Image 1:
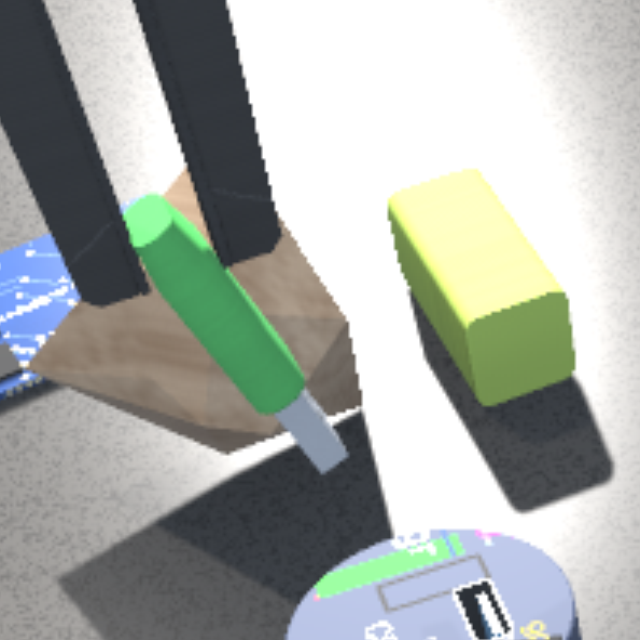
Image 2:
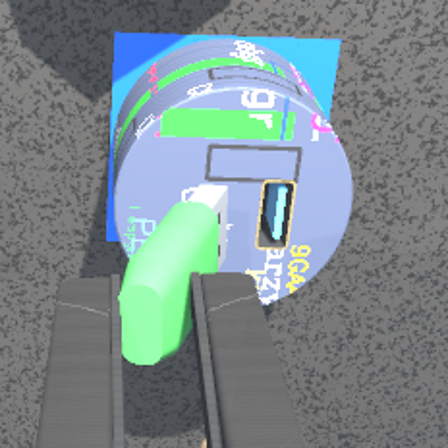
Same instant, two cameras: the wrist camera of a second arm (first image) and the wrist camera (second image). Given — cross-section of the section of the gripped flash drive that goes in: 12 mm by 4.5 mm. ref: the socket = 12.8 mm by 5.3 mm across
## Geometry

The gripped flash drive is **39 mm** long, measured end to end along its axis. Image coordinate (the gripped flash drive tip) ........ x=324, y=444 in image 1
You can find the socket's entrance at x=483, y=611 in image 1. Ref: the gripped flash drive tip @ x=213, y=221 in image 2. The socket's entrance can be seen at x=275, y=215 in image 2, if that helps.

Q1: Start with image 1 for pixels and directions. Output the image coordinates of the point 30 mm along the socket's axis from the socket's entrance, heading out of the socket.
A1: x=442, y=444
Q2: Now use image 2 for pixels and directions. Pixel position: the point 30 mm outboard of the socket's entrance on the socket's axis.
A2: x=299, y=288
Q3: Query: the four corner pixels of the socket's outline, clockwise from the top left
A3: x=265, y=182, x=294, y=183, x=285, y=247, x=257, y=247
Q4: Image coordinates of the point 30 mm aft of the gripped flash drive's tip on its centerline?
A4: x=159, y=298
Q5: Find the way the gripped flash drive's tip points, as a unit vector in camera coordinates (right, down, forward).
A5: [0.33, -0.49, 0.81]
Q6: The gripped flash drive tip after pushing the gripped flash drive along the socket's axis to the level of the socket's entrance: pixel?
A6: x=200, y=158
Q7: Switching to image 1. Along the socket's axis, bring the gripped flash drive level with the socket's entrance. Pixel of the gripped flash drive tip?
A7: x=372, y=599
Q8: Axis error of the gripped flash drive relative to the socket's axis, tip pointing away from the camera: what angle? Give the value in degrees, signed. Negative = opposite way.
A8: 0.5
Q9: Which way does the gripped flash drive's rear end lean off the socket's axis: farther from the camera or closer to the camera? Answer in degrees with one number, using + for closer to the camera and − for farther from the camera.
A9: 0.5
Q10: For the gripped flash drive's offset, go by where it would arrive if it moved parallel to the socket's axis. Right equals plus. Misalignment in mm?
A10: -15.5 mm
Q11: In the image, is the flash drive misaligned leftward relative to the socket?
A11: Yes
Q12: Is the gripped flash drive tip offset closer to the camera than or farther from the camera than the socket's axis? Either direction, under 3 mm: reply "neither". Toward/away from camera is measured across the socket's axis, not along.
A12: Farther
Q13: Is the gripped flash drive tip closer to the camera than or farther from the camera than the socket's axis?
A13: Farther
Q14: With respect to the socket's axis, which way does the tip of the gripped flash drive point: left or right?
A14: Right
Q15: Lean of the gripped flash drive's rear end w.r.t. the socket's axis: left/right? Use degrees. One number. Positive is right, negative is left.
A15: -18.7
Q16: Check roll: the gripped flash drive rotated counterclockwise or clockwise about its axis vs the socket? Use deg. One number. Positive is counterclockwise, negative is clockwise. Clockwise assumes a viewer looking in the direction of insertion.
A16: 4.6
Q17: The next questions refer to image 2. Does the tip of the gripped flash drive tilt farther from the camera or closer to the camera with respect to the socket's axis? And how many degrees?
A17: Farther, 7.7°
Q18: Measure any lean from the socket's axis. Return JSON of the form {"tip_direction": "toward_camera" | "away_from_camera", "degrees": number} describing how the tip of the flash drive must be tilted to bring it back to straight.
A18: {"tip_direction": "toward_camera", "degrees": 7.7}
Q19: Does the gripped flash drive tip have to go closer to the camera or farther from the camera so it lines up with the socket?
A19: Farther
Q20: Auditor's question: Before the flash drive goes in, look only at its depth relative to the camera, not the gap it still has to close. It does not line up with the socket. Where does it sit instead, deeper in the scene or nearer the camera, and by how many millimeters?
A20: Nearer the camera, 14.8 mm
